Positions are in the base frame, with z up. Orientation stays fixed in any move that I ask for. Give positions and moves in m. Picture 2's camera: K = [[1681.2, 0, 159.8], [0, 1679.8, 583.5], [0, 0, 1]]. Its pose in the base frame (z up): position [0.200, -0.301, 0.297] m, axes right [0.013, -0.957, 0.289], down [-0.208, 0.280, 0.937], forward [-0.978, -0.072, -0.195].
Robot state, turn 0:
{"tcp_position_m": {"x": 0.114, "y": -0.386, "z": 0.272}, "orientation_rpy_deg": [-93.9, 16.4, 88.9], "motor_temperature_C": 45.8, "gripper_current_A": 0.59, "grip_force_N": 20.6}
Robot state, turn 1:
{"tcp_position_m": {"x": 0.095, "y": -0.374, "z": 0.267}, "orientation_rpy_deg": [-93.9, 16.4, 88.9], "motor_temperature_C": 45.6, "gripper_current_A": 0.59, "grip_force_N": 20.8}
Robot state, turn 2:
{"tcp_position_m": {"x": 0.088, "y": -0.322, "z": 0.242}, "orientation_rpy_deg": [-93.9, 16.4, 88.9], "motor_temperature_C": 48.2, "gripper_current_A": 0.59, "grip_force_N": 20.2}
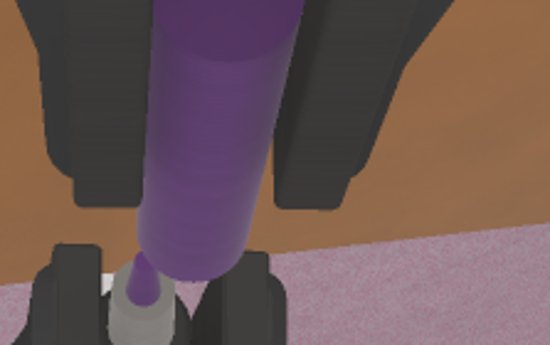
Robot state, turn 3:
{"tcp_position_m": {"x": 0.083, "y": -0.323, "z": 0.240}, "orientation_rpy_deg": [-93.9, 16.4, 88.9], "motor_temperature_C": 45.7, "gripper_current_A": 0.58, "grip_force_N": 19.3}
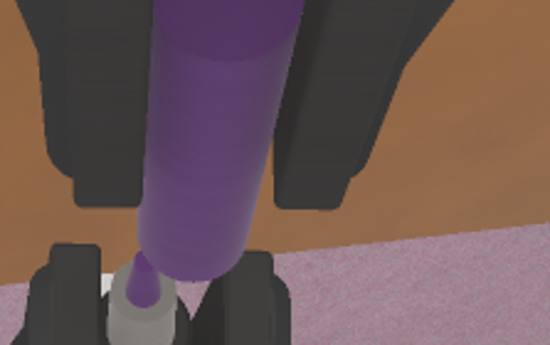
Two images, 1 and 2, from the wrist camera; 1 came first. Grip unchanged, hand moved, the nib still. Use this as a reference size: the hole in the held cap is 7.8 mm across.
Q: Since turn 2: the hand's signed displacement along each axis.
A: {"x": -0.005, "y": -0.001, "z": -0.002}
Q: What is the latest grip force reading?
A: 19.3 N
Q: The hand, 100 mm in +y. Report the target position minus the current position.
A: {"x": 0.000, "y": 0.100, "z": 0.000}
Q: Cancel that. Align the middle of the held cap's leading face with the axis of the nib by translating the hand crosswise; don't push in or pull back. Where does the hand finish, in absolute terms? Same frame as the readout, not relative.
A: {"x": 0.083, "y": -0.319, "z": 0.240}
